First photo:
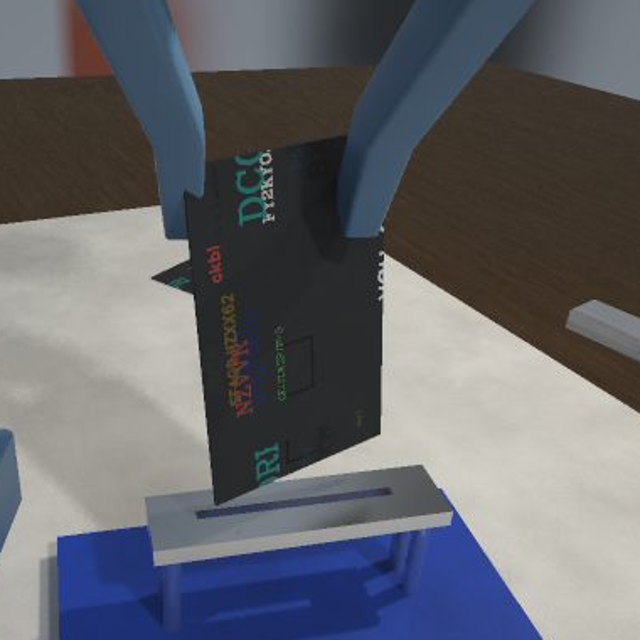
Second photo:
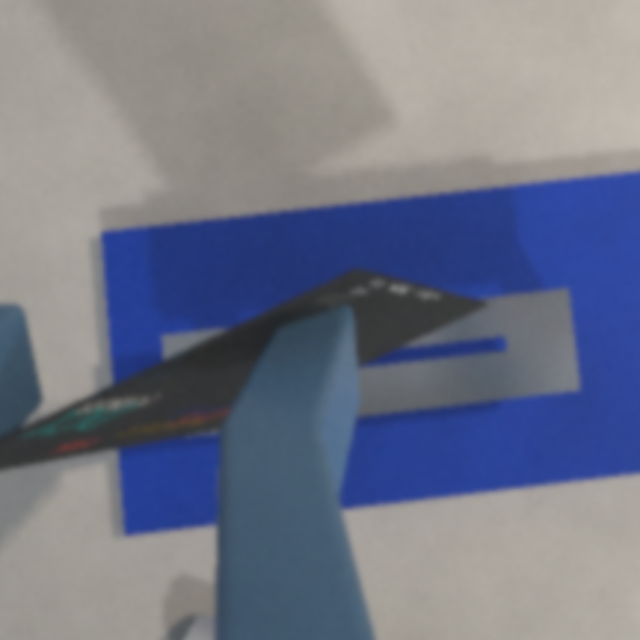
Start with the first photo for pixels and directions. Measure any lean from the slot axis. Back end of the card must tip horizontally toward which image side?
Right

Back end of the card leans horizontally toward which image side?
Left

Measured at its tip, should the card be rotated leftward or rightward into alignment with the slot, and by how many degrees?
Leftward, 7°

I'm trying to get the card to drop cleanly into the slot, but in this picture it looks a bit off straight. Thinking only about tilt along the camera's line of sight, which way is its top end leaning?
Away from the camera

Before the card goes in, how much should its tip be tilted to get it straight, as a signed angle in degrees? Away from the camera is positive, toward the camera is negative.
+3°

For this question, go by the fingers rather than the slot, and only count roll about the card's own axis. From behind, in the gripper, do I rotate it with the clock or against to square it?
with

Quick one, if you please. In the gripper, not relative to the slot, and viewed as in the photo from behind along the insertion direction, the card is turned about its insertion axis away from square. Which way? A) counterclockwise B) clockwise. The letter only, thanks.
A

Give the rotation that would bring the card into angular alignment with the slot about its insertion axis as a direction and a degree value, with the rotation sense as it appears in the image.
clockwise 19 deg

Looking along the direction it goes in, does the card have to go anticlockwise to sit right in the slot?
No
